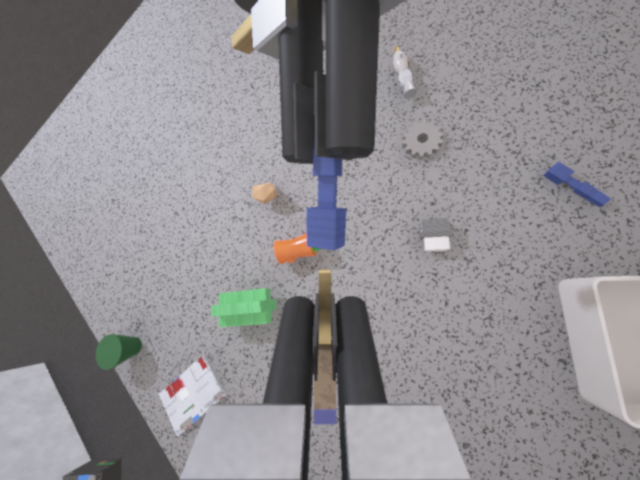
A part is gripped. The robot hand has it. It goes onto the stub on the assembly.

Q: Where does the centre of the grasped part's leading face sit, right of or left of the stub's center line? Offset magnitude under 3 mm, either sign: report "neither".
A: neither
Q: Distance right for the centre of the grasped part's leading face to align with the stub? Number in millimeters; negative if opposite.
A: -0.4
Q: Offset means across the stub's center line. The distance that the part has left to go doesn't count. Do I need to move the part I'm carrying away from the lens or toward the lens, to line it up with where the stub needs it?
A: I need to move it toward the lens.
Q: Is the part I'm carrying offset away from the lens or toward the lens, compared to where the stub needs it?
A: It's offset away from the lens.
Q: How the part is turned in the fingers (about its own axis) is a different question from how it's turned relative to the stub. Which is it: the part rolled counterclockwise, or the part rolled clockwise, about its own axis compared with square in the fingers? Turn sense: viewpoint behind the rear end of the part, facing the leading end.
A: Counterclockwise
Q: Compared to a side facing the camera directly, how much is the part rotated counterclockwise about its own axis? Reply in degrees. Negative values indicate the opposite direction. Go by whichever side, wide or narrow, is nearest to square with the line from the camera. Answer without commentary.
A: -27
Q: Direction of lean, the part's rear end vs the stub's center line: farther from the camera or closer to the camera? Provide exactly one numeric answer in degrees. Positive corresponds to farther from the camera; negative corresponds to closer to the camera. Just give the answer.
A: 0
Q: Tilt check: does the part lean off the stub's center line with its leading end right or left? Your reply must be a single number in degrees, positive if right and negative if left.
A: -1
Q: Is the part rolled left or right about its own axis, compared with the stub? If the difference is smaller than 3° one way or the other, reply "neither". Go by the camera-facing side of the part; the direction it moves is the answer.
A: Left
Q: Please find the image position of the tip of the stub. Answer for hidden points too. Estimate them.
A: (325, 270)
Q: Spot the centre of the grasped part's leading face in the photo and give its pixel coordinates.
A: (326, 246)
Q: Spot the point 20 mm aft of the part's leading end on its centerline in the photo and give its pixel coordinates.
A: (327, 197)
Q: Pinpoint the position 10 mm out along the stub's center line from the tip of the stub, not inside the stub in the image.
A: (325, 246)
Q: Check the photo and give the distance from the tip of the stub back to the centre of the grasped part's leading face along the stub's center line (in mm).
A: 9.1
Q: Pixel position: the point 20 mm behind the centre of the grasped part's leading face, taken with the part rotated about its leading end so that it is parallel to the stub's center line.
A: (326, 197)
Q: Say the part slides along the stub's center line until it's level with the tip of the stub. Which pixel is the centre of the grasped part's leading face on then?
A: (325, 266)
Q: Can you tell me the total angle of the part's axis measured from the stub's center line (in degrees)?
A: 1
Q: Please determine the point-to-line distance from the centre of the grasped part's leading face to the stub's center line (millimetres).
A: 4.1
